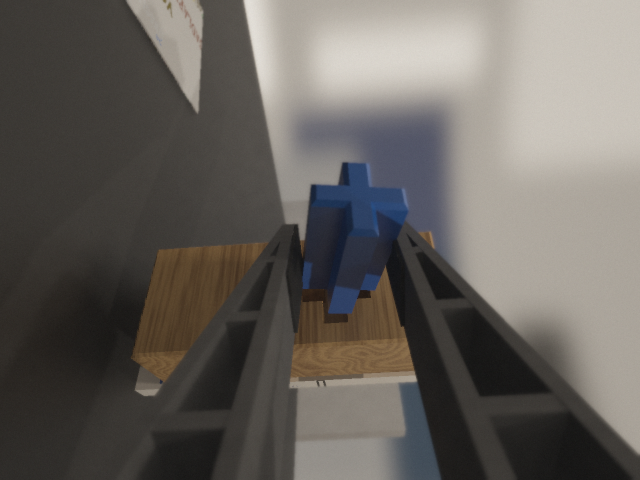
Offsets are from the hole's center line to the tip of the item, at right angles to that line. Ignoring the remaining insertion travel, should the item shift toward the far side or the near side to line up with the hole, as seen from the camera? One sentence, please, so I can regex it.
It should shift toward the far side.

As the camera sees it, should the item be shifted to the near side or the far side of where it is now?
the far side

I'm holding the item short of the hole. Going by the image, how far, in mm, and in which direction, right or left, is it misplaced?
1 mm, right

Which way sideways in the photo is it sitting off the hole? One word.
right

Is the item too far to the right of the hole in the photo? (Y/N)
Y

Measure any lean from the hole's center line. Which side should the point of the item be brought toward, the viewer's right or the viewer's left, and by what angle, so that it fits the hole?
The viewer's right, 10°
